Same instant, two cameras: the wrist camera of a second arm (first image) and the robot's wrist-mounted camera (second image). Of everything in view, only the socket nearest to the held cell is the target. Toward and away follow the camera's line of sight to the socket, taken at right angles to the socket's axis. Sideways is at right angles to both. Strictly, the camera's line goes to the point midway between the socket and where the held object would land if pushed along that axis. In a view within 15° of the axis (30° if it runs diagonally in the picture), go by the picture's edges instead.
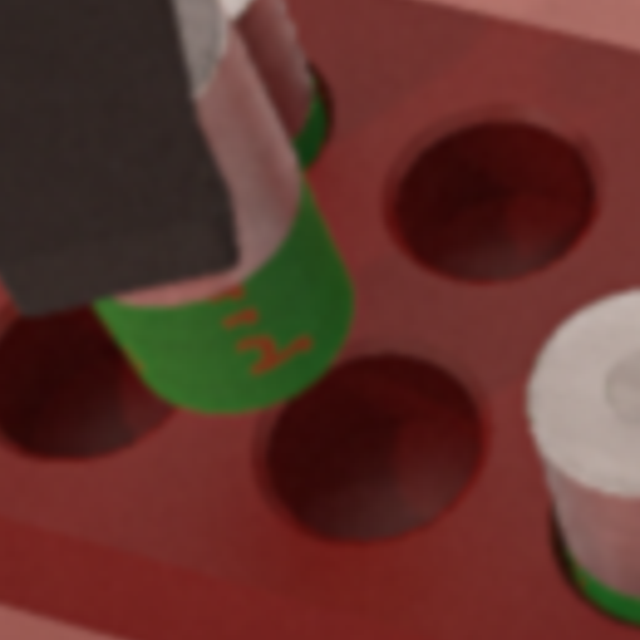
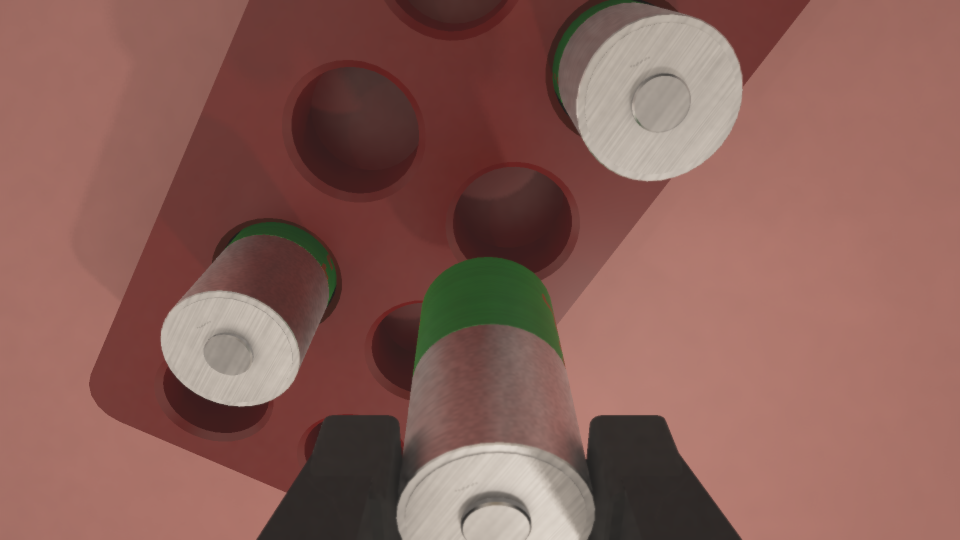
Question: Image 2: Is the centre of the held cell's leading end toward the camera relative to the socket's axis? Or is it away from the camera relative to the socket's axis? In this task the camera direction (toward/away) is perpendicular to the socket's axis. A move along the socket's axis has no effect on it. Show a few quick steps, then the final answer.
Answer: Image 2: tip at (486,314), socket at (512,227)
Image 1: tip at (243,318), socket at (372,437)
Let g be the gap along the axis, d the offset away from image 2's camera, and s the offset to the right in image 2
s ≈ -6.6 mm
In image 2 it looks 16.5 mm out along the axis: 0.38 g + 0.92 d + 0.06 s = 16.5
In image 1 it looks 18.5 mm out along the axis: 0.53 g + 0.1 d - 0.84 s = 18.5
Solving: g = 22.8 mm, d = 9.0 mm
Final answer: Away

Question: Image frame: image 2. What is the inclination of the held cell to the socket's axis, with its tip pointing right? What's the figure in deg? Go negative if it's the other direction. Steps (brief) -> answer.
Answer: Tip at (486,314)
50 mm back along its center line: (495,520)
If it were straight, that would be at (490,510)
The difference has a component of 4.2 px right
At about 7.78 px/mm, that's 4.2 / 7.78 = 0.5 mm
Its tail end leans asin(0.5 / 50) = 1° that way, so its tip points left
Final answer: -1

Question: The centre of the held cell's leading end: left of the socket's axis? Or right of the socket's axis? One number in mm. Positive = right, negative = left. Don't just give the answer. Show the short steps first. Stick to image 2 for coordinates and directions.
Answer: Tip at (486,314), socket at (512,227)
Gap along the axis ≈ 22.5 mm
Pushed straight in, it lands at (485,265)
Its miss has a component of 29.2 px left
Scale that way ≈ 4.4 px/mm
Offset = 29.2 / 4.4 = 6.6 mm
Final answer: -6.6

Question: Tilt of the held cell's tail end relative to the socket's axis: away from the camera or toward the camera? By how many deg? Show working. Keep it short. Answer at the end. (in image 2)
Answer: Tip at (486,314)
50 mm back along its center line: (495,520)
If it were straight, that would be at (490,510)
The difference has a component of 10.5 px away from the camera
At about 5.69 px/mm, that's 10.5 / 5.69 = 1.8 mm
Its tail end leans asin(1.8 / 50) = 2° that way, so its tip points toward the camera
Final answer: Away, 2 degrees
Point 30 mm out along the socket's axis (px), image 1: (317,306)
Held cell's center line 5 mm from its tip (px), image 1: (230,295)
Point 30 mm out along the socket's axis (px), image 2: (520,289)
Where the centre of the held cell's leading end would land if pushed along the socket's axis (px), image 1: (290,415)

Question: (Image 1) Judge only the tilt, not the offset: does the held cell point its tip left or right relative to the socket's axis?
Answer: Right

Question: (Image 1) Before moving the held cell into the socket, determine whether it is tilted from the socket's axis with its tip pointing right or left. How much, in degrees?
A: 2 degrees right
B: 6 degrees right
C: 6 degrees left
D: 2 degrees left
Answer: A
